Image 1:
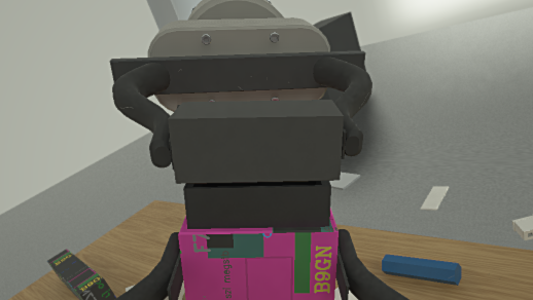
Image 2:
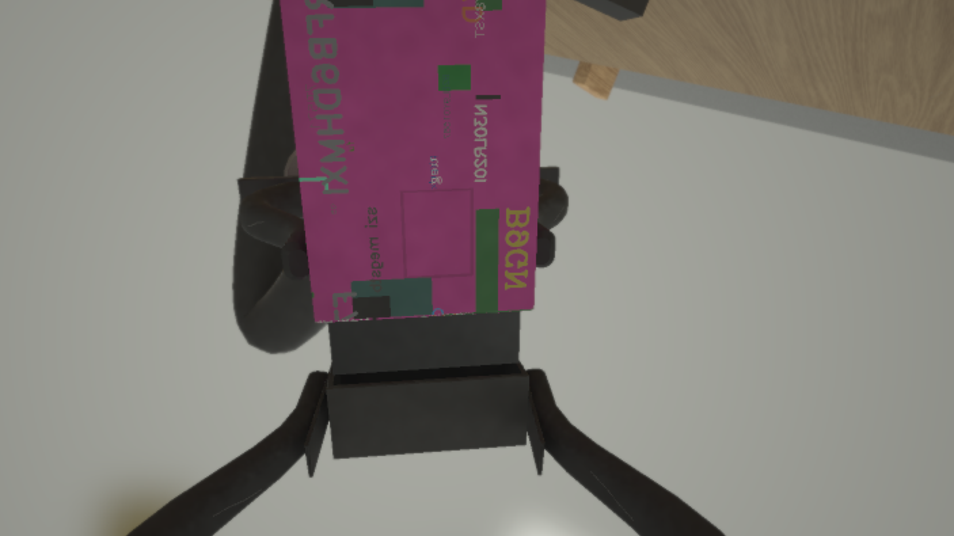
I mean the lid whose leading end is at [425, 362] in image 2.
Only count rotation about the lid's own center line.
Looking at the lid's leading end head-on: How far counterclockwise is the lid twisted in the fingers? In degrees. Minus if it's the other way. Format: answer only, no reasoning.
6
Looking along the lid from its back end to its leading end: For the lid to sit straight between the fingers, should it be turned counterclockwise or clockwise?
counterclockwise
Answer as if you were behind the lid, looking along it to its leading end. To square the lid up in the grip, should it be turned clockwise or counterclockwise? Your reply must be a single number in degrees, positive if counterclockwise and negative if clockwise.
6
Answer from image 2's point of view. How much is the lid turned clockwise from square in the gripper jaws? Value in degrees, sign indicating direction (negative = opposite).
-6
